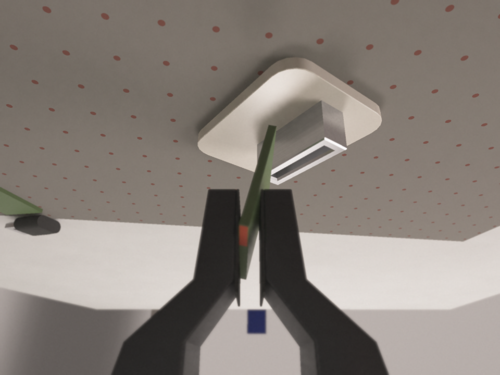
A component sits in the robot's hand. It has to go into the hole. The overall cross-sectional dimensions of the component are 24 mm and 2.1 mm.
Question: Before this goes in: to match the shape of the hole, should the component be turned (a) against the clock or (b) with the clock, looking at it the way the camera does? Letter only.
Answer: b

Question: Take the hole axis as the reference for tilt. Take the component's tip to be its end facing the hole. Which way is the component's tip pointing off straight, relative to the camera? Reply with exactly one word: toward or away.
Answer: away

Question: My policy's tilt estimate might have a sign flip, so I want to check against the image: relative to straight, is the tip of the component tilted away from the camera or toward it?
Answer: The tip is tilted away from the camera.

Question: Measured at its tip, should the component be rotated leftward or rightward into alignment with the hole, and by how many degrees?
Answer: Leftward, 10°

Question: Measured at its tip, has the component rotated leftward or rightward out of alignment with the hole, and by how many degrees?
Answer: Rightward, 10°

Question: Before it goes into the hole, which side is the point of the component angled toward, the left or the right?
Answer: It's angled toward the right.

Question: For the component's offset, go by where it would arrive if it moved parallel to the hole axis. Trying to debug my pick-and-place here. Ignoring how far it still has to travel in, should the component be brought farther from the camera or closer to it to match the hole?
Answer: Farther

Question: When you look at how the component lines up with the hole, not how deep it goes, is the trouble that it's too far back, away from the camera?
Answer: No

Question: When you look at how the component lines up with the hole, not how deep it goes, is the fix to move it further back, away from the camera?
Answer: Yes

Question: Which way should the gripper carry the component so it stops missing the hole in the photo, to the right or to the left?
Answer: It should carry it to the right.
